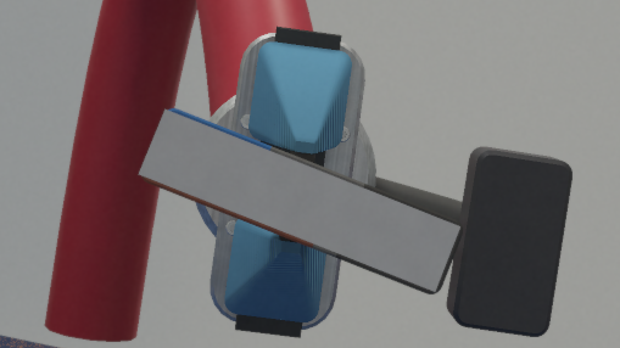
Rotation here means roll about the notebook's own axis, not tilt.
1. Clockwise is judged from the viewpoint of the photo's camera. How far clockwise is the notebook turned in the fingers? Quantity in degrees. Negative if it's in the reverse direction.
14

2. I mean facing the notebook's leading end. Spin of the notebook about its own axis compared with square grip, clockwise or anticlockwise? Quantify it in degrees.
clockwise, 14°

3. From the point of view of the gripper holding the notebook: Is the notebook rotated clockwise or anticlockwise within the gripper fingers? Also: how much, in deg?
anticlockwise, 14°

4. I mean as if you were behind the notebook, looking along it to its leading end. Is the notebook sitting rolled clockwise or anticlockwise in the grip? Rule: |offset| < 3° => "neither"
anticlockwise

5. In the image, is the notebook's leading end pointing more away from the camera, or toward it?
toward
